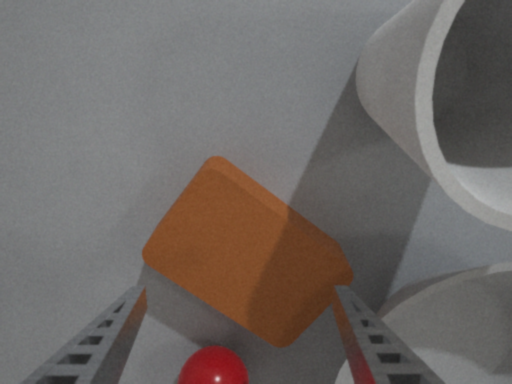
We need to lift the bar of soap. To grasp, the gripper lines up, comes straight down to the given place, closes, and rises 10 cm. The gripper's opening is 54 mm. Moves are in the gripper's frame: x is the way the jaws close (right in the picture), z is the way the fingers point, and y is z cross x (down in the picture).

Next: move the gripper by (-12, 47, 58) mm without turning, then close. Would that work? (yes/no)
no
